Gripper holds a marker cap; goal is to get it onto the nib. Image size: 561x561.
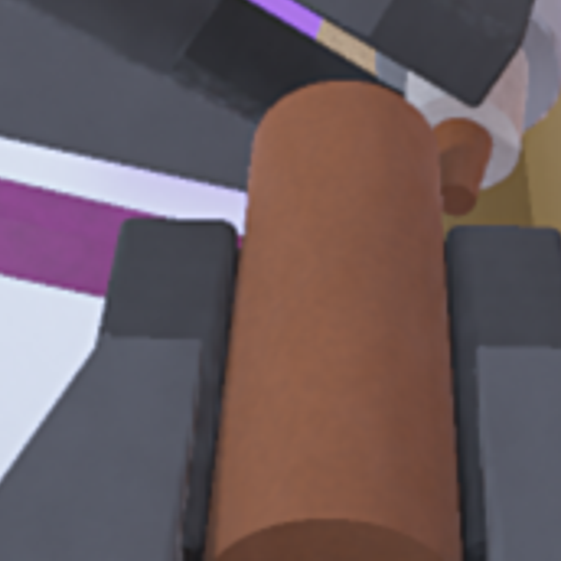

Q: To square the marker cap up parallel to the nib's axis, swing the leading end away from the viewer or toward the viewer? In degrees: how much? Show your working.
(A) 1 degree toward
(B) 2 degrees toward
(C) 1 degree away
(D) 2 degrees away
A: If it were straight, the marker cap would be seen about 40° from end-on
It's seen about 42° from end-on
Its tail end leans 42 - 40 = 2° away from the viewer, so its leading end points toward the viewer
Answer: D

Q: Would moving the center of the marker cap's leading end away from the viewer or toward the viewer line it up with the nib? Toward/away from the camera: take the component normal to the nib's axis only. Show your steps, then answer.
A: Leading end at [345, 152], nib at [455, 200]
Gap along the axis ≈ 2.7 mm
Pushed straight on, it lands at [349, 133]
Its miss has a component of 47.2 px toward the viewer
Scale that way ≈ 8.69 px/mm
Offset = 47.2 / 8.69 = 5.4 mm
Answer: Away

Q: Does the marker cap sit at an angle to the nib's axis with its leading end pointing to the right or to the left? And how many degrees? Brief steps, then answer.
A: Leading end at [345, 152]
30 mm back along its center line: [336, 455]
If it were straight, that would be at [283, 438]
The difference has a component of 53.9 px to the right
At about 14.56 px/mm, that's 53.9 / 14.56 = 3.7 mm
Its tail end leans asin(3.7 / 30) = 7° that way, so its leading end points to the left
Answer: 7 degrees left

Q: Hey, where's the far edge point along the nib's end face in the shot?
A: [452, 215]

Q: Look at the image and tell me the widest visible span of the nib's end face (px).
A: 42

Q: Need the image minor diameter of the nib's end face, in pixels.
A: 32

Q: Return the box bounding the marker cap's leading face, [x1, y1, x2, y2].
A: [253, 79, 437, 221]

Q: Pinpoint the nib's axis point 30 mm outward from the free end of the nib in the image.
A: [426, 488]

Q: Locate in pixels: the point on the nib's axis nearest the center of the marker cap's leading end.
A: [453, 220]
